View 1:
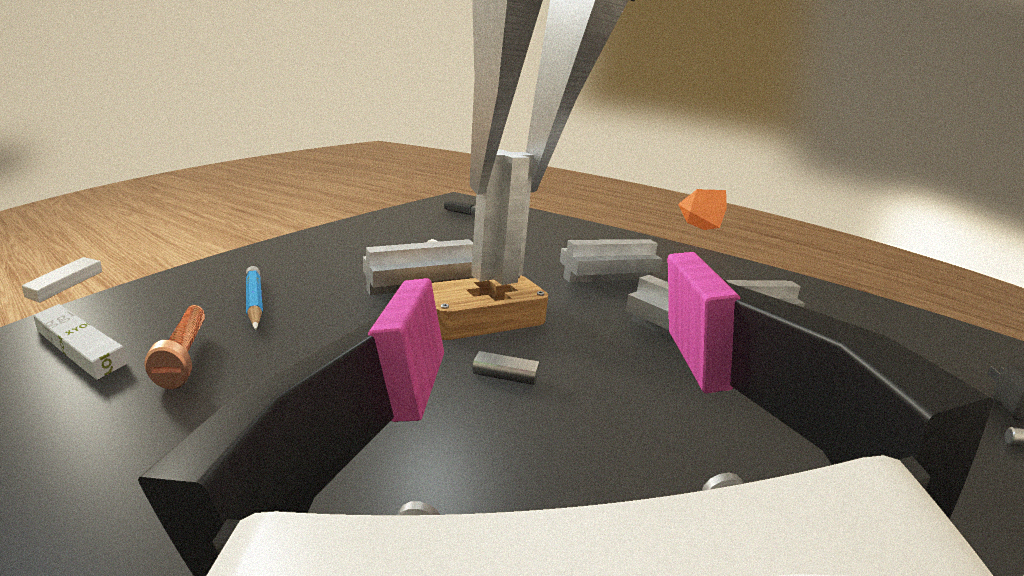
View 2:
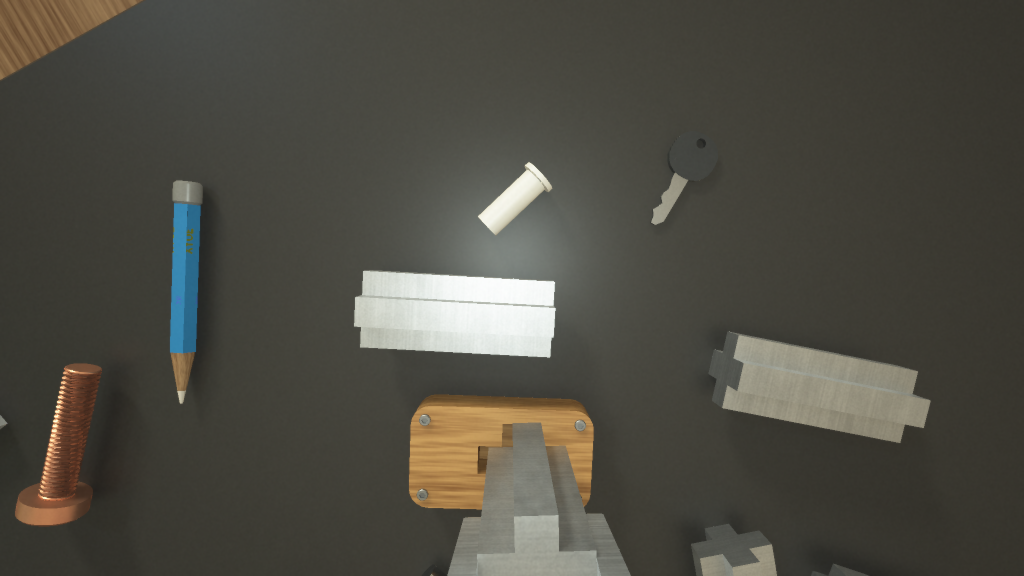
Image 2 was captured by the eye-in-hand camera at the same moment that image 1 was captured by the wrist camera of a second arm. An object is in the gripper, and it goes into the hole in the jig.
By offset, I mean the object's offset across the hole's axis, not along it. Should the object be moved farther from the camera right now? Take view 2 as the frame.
Yes
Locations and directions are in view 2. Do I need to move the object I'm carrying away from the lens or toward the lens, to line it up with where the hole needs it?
I need to move it away from the lens.
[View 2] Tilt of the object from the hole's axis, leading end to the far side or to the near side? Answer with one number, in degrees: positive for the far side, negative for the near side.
0
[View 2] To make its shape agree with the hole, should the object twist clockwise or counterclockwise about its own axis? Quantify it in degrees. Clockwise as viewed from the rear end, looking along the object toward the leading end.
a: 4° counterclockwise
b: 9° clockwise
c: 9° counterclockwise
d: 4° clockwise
d
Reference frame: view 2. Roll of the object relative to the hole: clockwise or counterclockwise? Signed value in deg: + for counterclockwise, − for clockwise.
4
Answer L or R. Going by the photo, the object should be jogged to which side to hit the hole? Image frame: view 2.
L
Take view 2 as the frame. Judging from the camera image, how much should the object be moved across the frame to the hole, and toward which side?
4.7 mm toward the left
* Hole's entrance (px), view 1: (492, 290)
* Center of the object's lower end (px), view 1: (497, 275)
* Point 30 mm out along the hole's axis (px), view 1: (495, 241)
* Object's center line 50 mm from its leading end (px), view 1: (503, 192)
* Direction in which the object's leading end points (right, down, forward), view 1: [-0.09, 0.93, 0.37]
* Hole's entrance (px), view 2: (515, 461)
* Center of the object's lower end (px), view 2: (527, 460)
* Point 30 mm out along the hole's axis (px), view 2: (516, 495)
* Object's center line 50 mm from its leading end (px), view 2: (533, 527)
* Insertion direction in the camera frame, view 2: [-0.02, -0.06, 1.00]
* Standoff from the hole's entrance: 0.0077 m
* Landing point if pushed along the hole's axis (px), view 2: (526, 453)
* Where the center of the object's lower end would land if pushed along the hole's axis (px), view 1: (496, 287)
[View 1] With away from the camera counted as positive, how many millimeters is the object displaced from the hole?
5.0 mm
